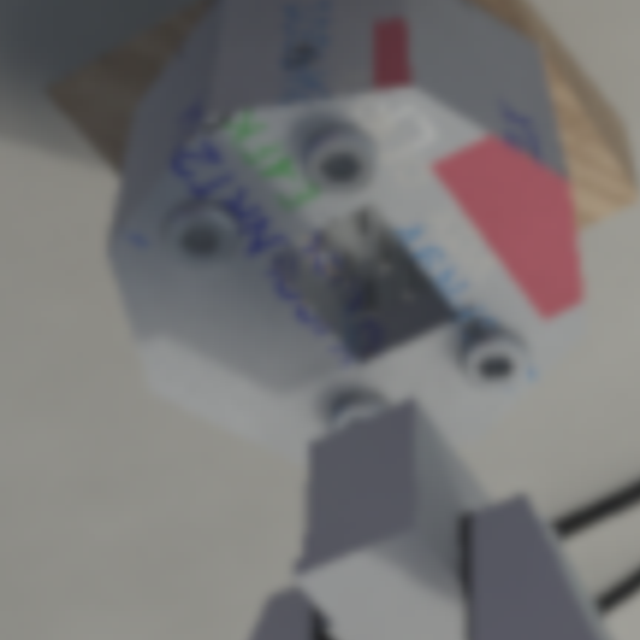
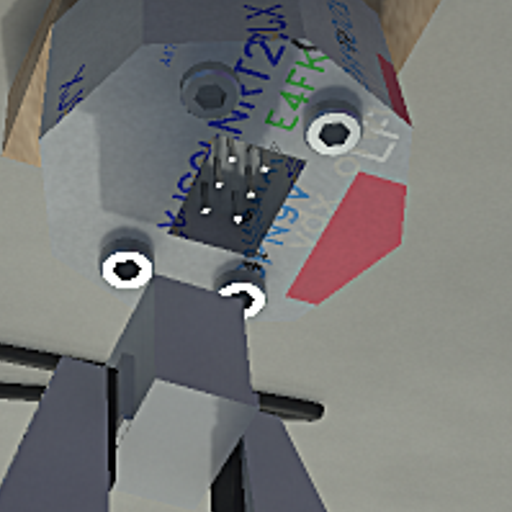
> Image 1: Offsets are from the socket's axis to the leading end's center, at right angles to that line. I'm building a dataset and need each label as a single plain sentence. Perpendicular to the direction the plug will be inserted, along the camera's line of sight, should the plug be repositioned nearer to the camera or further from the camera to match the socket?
It should be repositioned nearer to the camera.

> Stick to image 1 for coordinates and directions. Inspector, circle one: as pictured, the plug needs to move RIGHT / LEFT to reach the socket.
Left
